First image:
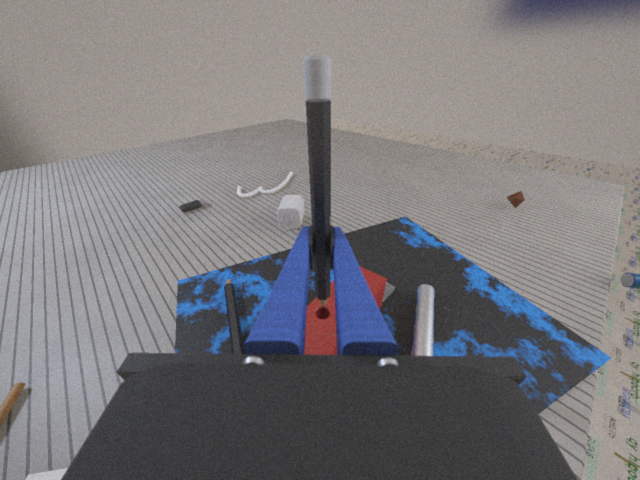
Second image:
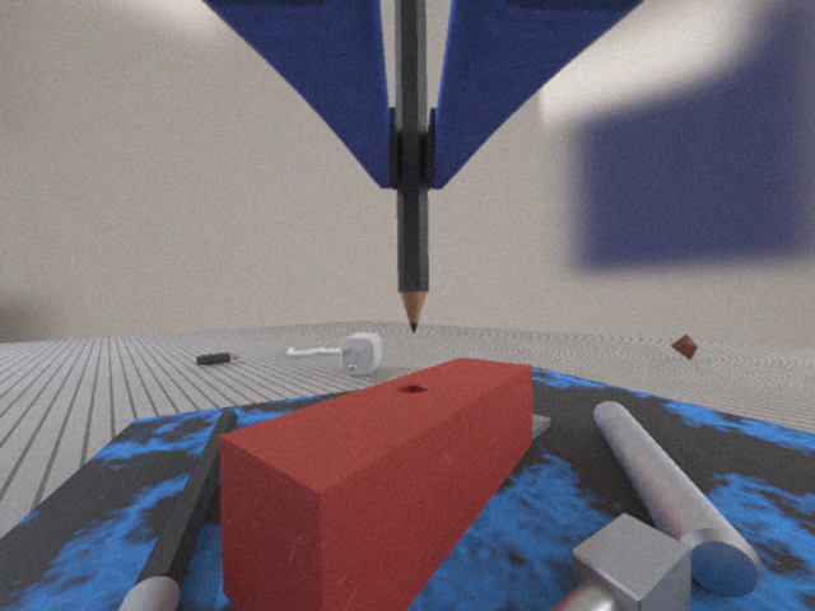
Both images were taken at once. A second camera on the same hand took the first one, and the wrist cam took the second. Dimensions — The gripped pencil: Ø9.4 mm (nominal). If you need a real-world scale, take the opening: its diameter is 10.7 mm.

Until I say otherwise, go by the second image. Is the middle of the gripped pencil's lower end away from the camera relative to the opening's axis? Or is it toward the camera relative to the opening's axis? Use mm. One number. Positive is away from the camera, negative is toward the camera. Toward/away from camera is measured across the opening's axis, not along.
-10.9
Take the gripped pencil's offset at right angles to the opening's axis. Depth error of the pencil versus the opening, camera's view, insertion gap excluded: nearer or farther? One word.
nearer
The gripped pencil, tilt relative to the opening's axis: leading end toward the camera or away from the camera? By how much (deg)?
0°
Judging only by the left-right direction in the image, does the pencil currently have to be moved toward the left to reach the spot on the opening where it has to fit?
Yes
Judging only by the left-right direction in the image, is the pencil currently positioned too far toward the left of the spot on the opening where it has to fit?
No
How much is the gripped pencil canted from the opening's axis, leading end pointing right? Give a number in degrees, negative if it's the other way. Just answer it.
0
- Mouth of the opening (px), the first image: (322, 312)
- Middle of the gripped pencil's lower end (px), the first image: (323, 307)
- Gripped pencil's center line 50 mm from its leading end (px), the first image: (321, 246)
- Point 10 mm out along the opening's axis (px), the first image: (322, 303)
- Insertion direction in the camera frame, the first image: [0.02, 0.81, 0.59]
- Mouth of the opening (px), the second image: (412, 387)
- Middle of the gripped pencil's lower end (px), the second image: (413, 332)
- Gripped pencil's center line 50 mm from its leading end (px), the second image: (412, 164)
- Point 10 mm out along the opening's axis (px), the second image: (411, 357)
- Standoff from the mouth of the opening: 19.6 mm
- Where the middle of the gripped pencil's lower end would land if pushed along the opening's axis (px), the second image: (414, 397)
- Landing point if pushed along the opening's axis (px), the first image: (323, 325)
